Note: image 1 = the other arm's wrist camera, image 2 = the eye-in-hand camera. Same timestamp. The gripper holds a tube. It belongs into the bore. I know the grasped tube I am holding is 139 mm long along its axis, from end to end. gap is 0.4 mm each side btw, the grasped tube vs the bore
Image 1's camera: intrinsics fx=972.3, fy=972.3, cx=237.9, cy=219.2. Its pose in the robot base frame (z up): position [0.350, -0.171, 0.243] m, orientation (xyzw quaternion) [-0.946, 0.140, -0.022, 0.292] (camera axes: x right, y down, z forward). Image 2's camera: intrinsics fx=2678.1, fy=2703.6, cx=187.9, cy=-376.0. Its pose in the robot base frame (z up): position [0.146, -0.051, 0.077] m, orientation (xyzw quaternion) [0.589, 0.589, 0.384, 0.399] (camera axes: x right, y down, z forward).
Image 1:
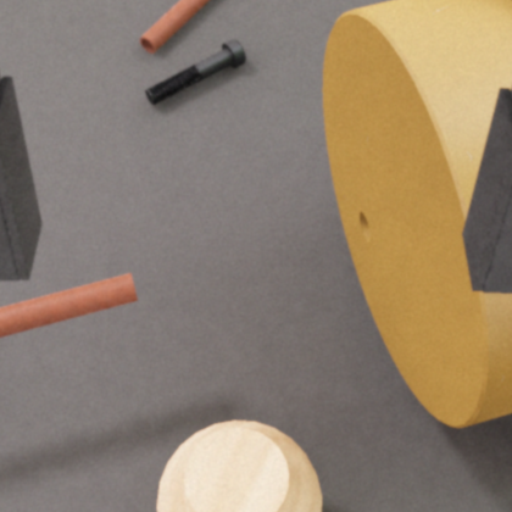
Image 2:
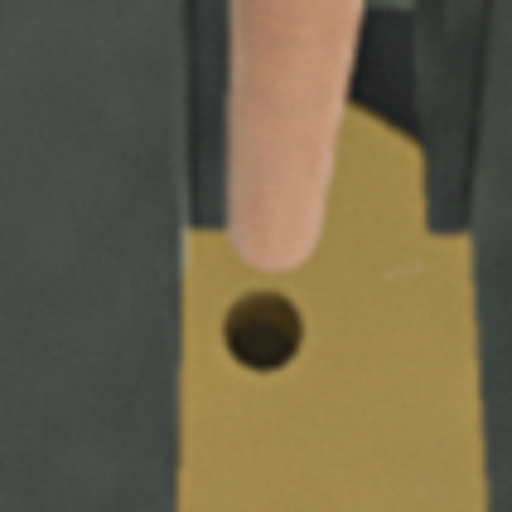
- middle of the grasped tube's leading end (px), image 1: [134, 286]
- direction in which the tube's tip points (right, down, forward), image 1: [0.96, -0.25, 0.12]
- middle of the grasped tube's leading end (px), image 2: [273, 224]
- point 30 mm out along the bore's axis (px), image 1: [250, 257]
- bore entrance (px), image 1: [364, 226]
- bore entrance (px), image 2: [263, 330]
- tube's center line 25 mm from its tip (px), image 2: [280, 156]

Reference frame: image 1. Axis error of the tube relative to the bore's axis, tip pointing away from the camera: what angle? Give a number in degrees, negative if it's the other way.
0
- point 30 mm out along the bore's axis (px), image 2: [268, 279]
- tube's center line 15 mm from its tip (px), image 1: [73, 303]
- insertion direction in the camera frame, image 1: [0.96, -0.25, 0.12]
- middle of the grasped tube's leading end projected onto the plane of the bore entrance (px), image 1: [365, 225]

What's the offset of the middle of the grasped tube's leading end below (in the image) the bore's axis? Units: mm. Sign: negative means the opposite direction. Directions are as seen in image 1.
0
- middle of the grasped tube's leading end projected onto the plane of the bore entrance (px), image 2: [262, 337]

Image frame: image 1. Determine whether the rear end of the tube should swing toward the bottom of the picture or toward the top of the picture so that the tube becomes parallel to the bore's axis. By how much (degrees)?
0°
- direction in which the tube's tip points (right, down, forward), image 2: [0.01, 0.39, 0.92]

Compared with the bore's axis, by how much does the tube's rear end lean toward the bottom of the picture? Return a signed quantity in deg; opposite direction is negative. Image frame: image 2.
0
